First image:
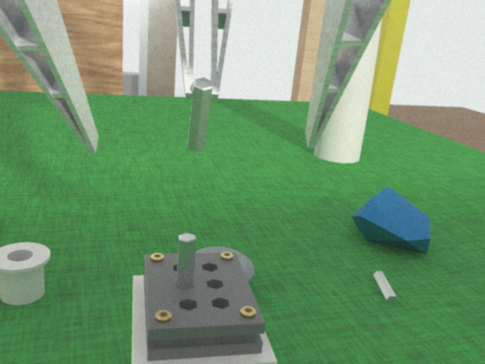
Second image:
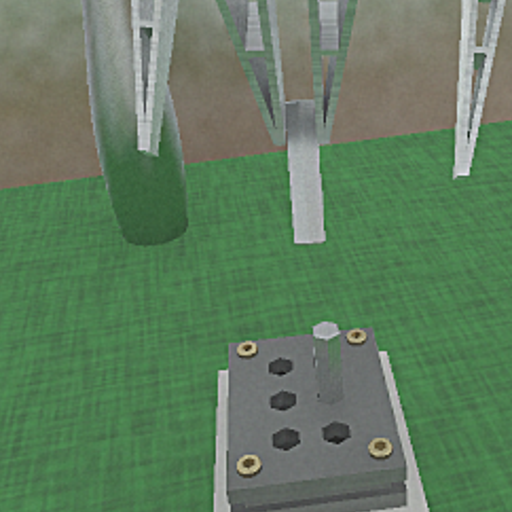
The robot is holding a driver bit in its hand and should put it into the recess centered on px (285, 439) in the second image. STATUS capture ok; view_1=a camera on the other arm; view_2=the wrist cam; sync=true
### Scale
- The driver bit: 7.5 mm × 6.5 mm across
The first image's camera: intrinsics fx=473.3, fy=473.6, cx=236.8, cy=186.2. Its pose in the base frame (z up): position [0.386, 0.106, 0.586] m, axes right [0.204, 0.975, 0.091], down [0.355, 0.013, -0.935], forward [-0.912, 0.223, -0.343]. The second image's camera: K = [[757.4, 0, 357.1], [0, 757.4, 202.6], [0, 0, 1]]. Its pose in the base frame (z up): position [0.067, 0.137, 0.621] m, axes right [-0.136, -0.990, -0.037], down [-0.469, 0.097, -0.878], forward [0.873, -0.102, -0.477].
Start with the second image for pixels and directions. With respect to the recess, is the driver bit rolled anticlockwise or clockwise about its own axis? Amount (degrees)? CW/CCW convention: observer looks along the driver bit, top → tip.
6° clockwise

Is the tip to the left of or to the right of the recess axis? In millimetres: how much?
9.9 mm right

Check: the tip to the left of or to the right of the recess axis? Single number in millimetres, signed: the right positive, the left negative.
9.9

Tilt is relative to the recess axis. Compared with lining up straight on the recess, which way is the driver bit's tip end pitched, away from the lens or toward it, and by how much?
Toward the lens, 28°

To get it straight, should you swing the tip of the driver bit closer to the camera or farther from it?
farther

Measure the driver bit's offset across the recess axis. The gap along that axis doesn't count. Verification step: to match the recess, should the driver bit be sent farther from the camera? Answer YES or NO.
NO

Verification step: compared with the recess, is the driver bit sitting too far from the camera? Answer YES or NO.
YES

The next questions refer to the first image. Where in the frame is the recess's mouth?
(210, 267)

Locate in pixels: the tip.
(195, 147)

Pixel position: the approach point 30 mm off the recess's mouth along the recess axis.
(215, 204)

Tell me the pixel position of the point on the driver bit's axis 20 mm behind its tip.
(200, 107)

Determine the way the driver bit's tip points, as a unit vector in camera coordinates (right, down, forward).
[-0.15, 0.66, 0.74]

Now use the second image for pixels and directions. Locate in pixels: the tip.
(310, 244)

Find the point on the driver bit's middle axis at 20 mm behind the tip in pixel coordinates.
(303, 152)

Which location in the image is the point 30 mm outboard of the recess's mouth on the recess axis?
(275, 343)

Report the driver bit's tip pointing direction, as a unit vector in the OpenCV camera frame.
[0.07, 1.00, 0.01]

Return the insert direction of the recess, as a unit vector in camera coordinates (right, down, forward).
[0.04, 0.88, 0.48]

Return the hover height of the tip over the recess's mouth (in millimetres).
55.0

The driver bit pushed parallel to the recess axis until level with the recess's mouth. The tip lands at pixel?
(325, 430)

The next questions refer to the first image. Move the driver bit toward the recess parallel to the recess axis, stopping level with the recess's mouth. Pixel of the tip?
(187, 269)

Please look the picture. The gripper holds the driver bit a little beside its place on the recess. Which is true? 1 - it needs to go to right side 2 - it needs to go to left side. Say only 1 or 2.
1
